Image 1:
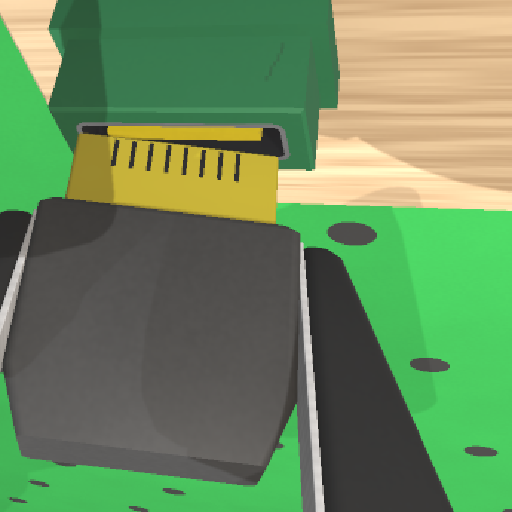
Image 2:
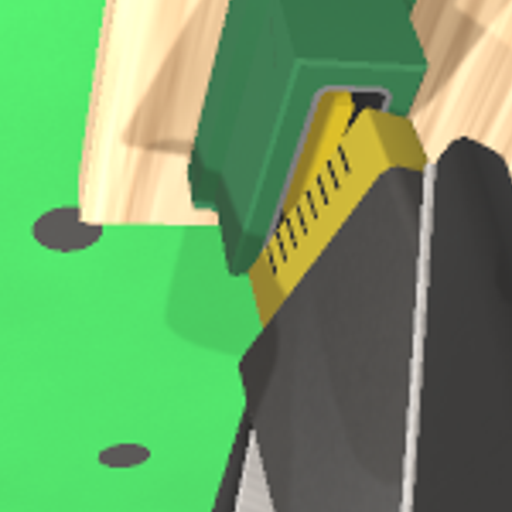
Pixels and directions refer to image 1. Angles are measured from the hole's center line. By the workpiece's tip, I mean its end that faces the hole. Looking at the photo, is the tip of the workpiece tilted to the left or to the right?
To the left.

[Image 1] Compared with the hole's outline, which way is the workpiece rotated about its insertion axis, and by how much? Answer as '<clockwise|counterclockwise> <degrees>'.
clockwise 16
